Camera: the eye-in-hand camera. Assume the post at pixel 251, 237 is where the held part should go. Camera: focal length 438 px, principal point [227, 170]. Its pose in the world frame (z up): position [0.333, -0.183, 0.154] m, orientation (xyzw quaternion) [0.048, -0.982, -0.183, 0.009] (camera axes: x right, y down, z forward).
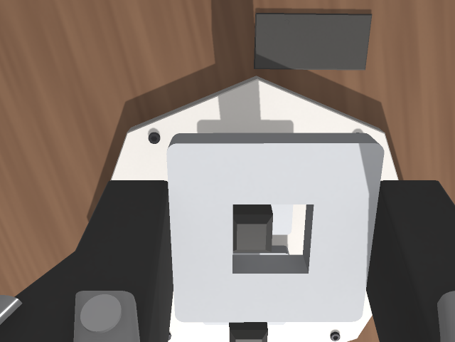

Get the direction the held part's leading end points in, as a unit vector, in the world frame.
[0.00, 0.00, -1.00]
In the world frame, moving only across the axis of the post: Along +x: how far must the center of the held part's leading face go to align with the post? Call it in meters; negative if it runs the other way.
-0.0022
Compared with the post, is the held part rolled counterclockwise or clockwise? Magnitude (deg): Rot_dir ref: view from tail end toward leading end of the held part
0°
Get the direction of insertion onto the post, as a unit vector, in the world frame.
[0.00, 0.00, -1.00]
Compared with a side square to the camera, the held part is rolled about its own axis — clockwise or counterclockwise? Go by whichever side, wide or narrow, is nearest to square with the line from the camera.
Clockwise
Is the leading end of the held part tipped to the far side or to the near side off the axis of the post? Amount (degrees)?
0°
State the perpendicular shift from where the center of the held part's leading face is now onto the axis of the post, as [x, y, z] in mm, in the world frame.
[-2.2, 26.3, 0.0]
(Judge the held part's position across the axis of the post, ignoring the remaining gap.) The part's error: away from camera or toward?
Toward the camera.
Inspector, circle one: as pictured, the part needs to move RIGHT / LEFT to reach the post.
Left
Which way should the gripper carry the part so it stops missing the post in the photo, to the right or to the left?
It should carry it to the left.
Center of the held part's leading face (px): [268, 223]
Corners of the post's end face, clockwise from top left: [237, 224], [266, 224], [265, 249], [236, 249]
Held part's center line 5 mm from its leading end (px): [271, 237]
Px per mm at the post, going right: 3.5
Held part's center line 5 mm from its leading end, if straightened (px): [271, 237]
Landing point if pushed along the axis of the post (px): [254, 149]
